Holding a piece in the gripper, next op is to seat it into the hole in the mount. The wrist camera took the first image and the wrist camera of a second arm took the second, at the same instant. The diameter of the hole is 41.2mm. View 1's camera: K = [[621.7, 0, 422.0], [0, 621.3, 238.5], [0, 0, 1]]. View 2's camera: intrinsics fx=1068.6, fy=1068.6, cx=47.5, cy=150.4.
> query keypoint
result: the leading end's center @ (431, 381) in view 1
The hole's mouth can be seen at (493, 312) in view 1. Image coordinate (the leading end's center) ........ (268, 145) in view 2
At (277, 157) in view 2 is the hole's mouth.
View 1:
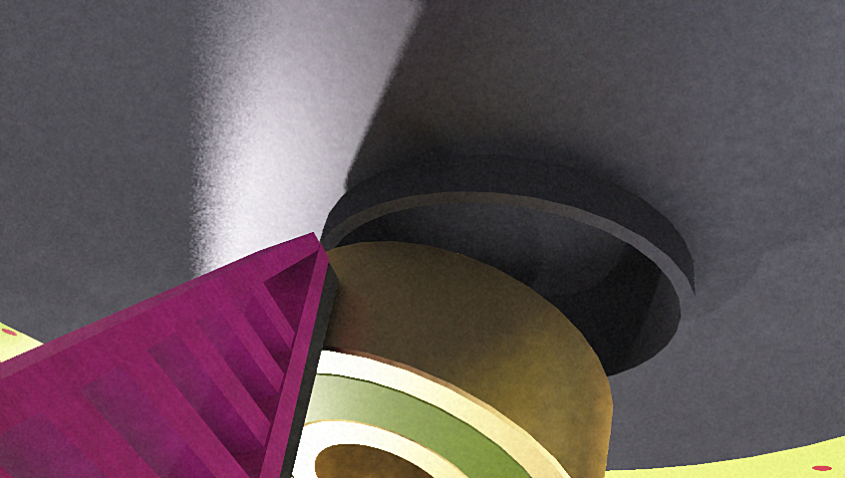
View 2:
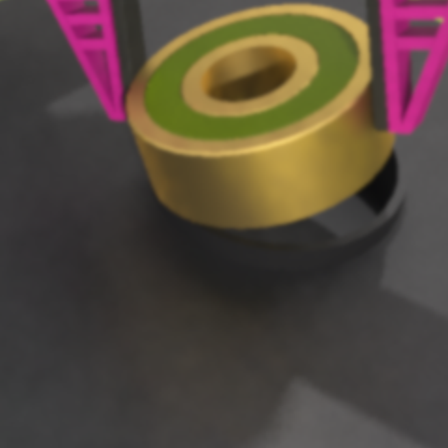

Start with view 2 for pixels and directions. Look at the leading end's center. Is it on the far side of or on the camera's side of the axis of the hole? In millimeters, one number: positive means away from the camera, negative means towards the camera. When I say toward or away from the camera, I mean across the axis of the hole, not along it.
-6.6
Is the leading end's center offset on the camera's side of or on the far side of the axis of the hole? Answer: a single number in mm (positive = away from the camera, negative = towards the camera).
-6.6
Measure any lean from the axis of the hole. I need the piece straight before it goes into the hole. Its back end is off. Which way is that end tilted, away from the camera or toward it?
Away from the camera.
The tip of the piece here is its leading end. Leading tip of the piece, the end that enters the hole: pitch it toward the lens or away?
Away
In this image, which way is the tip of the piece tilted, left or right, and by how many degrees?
Right, 17.9 degrees
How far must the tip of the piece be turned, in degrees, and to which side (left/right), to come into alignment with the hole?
17.9 degrees, left
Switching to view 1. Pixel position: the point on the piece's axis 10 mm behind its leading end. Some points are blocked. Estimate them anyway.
(401, 453)
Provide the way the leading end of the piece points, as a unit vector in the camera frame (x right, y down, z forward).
[0.33, -0.59, 0.74]
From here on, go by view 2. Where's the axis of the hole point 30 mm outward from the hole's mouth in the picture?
(295, 16)
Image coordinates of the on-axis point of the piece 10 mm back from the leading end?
(254, 96)
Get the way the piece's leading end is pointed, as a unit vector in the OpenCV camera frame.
[0.33, 0.78, 0.54]
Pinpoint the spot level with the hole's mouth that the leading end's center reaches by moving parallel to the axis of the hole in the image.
(263, 181)
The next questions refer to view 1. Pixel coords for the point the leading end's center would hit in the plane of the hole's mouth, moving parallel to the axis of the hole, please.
(443, 317)
